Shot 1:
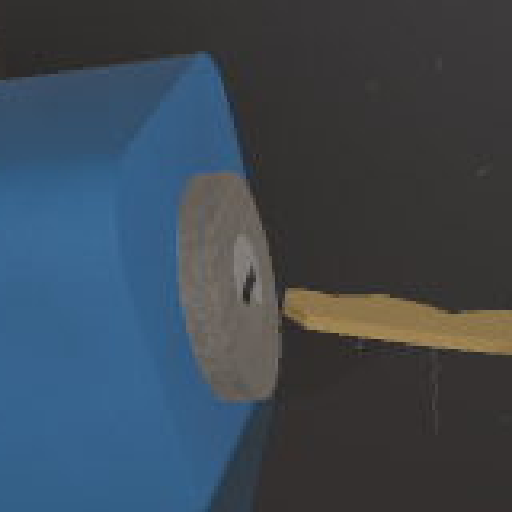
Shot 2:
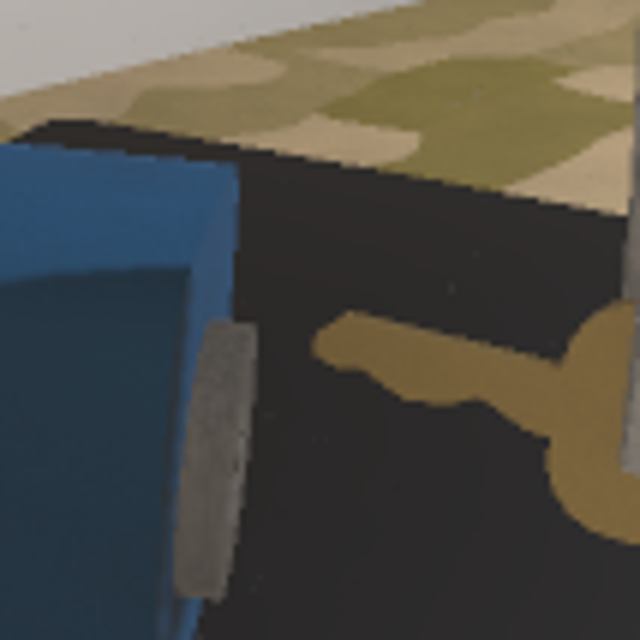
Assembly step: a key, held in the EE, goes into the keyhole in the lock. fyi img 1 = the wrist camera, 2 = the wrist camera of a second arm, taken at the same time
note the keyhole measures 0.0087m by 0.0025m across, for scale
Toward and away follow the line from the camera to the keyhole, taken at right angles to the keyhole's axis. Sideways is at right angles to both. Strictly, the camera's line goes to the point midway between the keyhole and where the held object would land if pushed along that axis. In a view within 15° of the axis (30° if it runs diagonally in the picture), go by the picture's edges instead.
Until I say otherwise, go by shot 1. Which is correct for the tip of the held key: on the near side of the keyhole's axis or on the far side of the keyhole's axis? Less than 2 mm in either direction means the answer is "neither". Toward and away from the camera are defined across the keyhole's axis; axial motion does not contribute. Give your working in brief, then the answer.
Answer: Shot 1: tip at (284, 300), keyhole at (249, 284)
Shot 2: tip at (318, 341), keyhole at (237, 462)
Let g be the gap along the axis, d the offset away from shot 1's camera, and s the offset downward in shot 1
s ≈ 2.6 mm
In shot 1 it looks 3.8 mm out along the axis: 0.97 g + 0.24 d = 3.8
In shot 2 it looks -14.4 mm across the axis (down is positive): 1.0 d + 0.02 s = -14.4
Solving: g = 7.5 mm, d = -14.5 mm
Answer: Near side

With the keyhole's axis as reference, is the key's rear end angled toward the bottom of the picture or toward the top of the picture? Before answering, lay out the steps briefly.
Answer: Tip at (284, 300)
20 mm back along its center line: (453, 325)
If it were straight, that would be at (452, 276)
The difference has a component of 49.6 px toward the bottom of the picture
At about 8.25 px/mm, that's 49.6 / 8.25 = 6.0 mm
Its rear end leans asin(6.0 / 20) = 17° that way, so its tip points toward the top of the picture
Answer: Down

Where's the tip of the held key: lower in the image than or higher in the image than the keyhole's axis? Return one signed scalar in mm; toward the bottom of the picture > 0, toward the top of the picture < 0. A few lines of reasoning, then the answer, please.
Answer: Tip at (284, 300), keyhole at (249, 284)
Gap along the axis ≈ 7.5 mm
Pushed straight in, it lands at (223, 307)
Its miss has a component of 20.1 px toward the bottom of the picture
Scale that way ≈ 7.72 px/mm
Offset = 20.1 / 7.72 = 2.6 mm
Answer: 2.6
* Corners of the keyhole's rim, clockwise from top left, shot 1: (251, 262), (255, 277), (246, 308), (241, 292)
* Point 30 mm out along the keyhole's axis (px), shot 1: (473, 251)
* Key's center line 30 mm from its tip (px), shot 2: (576, 406)
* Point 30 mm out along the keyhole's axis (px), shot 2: (501, 492)
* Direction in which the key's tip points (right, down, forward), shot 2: [-0.87, -0.22, 0.43]
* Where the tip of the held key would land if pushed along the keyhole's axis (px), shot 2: (251, 334)
